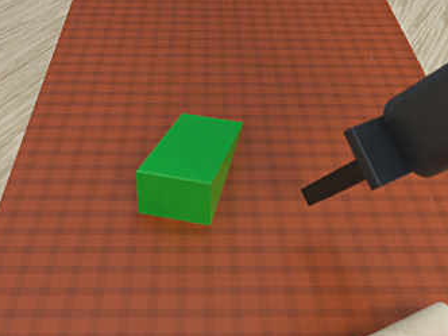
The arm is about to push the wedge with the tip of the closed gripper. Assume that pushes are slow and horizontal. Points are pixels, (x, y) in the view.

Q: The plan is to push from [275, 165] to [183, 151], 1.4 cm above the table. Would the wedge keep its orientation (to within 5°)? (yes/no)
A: no
